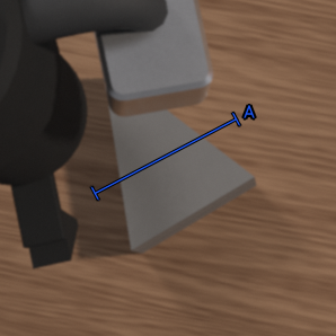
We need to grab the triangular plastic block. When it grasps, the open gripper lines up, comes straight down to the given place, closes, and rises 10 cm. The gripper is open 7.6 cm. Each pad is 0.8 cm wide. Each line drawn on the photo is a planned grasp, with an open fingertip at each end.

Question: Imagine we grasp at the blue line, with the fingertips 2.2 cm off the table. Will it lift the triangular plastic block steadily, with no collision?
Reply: Yes
